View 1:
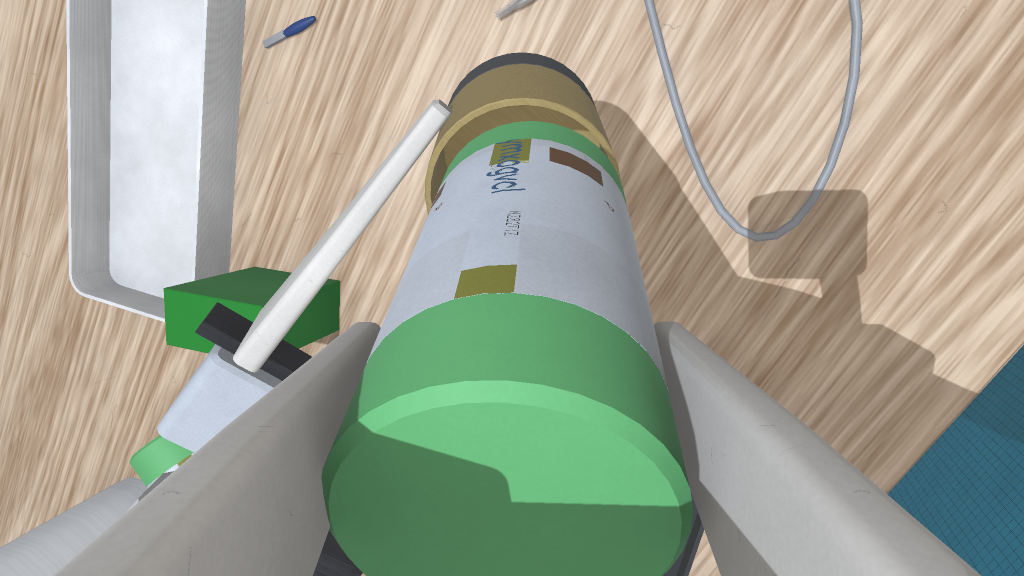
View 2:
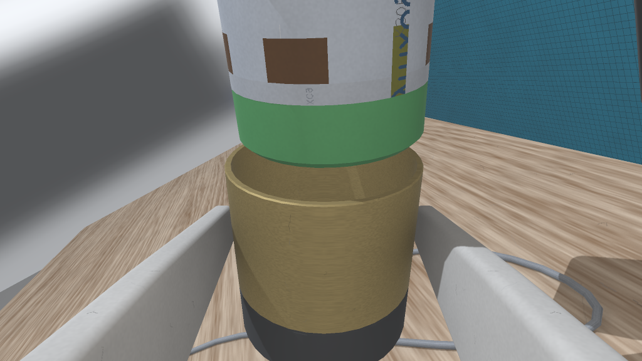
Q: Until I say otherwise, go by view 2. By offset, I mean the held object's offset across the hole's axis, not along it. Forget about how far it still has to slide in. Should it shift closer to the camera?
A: Yes
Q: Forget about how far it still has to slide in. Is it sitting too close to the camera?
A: No
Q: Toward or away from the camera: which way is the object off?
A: Away from the camera
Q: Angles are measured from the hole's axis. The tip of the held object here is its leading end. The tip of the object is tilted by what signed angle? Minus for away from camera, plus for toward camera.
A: -2°
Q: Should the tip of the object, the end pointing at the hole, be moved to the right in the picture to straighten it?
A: No
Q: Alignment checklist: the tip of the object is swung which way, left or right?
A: right
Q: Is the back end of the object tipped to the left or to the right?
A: left
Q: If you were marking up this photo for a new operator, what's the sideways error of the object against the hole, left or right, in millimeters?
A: Right, 2.2 mm
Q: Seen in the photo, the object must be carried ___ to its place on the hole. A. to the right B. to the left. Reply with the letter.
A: B
